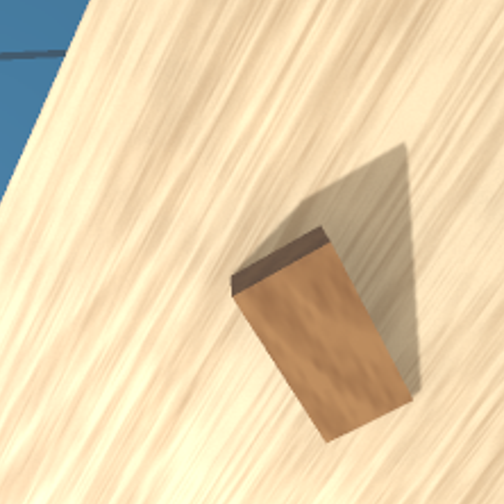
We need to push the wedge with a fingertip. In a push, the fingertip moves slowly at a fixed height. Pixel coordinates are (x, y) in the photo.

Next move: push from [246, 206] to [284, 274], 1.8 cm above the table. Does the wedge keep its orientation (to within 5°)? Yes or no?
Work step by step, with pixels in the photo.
In the photo, it goes mostly down.
The center of mass is at [313, 323]. Projected to the push's height, it's at [317, 332].
The push's line passes through the center of mass.
Pushing down, through the center of mass, slides it with almost no turn.
Answer: Yes
